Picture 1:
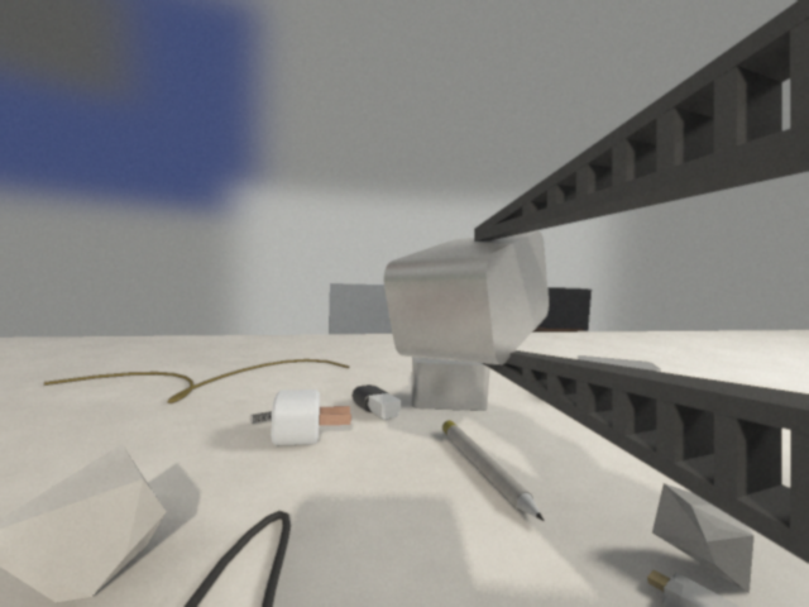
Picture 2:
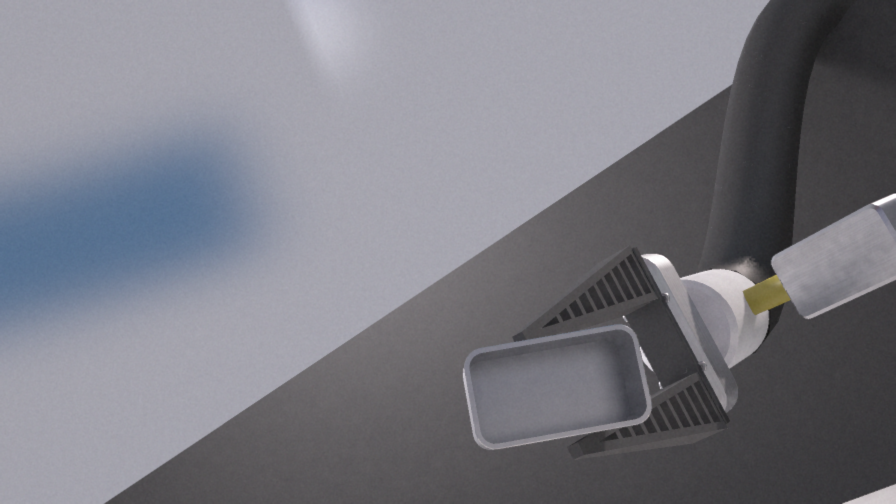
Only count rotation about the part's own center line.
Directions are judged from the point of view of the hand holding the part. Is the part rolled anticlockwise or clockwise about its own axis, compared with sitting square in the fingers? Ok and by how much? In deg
16 degrees anticlockwise
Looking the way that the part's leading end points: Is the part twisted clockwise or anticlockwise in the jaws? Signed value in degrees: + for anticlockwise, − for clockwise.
+16
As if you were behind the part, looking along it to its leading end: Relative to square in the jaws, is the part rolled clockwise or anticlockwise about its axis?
anticlockwise
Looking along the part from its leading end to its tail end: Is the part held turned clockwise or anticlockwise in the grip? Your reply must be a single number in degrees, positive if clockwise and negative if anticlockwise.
+16
